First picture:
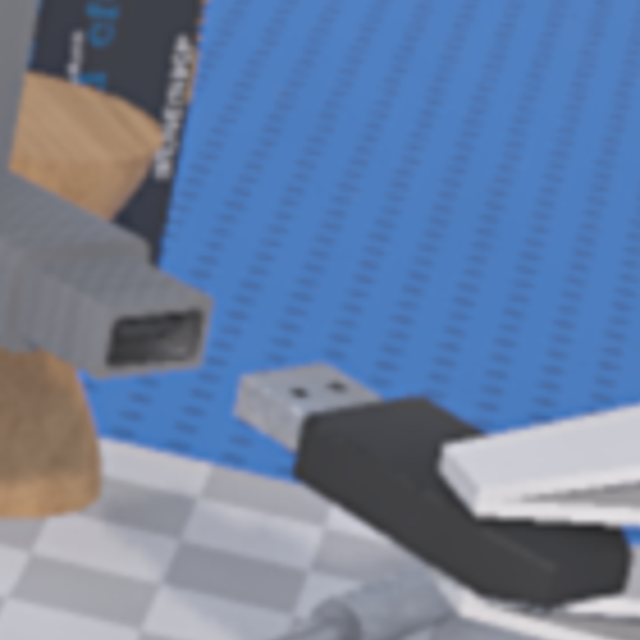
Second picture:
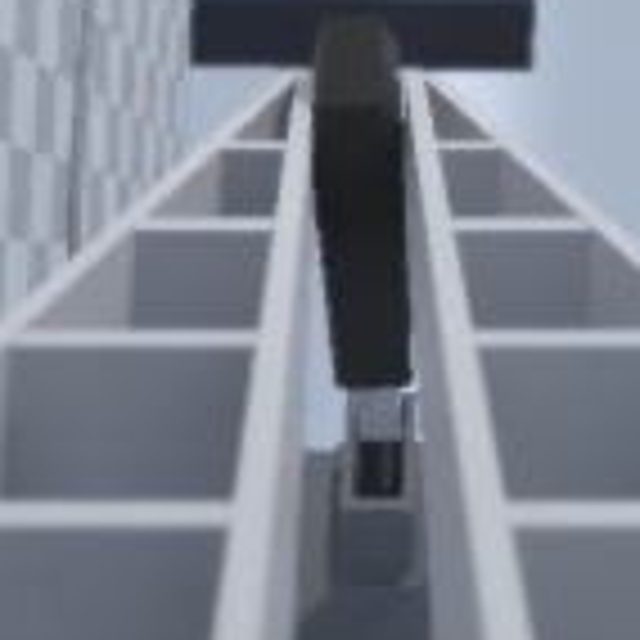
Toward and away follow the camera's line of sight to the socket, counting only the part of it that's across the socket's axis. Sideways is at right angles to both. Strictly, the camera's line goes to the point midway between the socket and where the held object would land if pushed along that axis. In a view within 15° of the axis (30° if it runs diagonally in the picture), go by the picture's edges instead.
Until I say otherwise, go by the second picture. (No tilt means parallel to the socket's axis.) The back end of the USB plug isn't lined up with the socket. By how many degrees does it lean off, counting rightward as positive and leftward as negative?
-2.4°
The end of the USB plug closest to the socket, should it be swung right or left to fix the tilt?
It should be swung left.
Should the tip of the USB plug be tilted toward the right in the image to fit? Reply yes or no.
no
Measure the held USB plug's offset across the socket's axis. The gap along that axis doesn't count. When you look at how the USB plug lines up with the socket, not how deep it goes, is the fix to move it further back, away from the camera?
Yes
